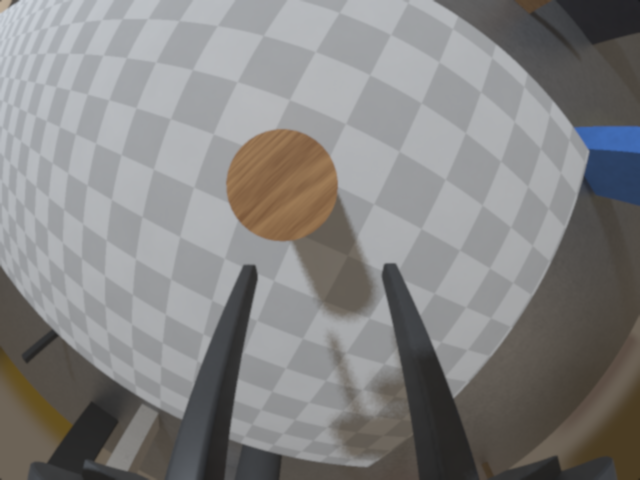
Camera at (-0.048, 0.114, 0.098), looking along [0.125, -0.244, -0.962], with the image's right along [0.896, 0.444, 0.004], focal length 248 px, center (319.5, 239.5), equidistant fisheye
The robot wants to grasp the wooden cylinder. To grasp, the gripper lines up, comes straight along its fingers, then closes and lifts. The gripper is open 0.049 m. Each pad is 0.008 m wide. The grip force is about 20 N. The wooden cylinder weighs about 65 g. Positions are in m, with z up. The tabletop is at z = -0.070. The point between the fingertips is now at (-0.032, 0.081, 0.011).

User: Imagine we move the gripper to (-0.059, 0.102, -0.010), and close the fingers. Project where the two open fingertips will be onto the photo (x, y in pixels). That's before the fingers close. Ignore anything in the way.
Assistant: (232, 188) and (341, 185)

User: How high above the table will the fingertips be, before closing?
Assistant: 0.060 m

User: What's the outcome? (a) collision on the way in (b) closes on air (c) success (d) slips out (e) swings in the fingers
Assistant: c

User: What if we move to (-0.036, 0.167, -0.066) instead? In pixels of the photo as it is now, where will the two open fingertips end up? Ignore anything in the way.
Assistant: (335, 109) and (406, 114)

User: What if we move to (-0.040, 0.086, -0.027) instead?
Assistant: (263, 229) and (356, 228)

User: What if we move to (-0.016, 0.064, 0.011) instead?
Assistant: (276, 318) and (391, 315)

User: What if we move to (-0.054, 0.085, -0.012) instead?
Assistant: (229, 225) and (333, 224)
